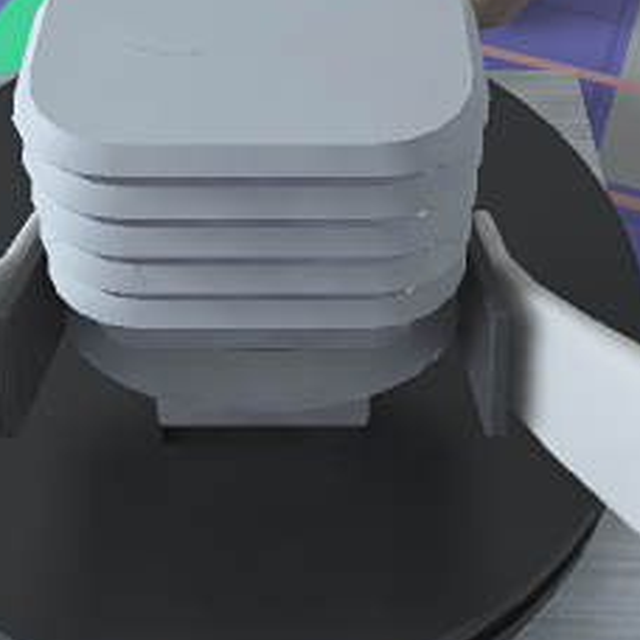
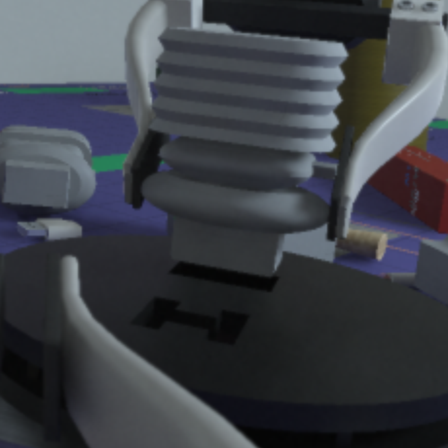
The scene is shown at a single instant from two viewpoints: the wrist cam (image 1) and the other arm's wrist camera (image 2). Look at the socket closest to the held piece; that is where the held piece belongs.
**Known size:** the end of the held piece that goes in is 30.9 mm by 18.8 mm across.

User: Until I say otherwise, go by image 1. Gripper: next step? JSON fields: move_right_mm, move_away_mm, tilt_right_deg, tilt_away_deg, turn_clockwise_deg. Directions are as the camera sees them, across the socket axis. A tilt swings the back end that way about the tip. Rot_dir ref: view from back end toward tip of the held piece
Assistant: {"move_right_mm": 0.0, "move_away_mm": 0.0, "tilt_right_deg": 0, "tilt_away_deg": 0, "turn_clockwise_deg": 0}

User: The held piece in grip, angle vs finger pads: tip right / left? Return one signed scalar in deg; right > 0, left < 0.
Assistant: 0
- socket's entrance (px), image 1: [265, 390]
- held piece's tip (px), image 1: [265, 374]
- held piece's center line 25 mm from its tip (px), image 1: [261, 273]
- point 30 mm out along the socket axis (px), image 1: [261, 270]
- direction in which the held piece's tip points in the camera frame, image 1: [0.00, 0.74, 0.68]
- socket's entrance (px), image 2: [224, 275]
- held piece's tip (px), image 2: [226, 261]
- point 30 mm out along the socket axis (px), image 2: [236, 179]
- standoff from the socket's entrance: 0.4 cm
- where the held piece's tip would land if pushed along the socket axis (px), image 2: [224, 275]
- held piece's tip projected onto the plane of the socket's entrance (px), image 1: [265, 390]

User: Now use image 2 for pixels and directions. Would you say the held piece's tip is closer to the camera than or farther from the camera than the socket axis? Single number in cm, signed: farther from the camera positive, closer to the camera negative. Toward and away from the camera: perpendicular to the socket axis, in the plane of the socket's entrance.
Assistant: 0.0
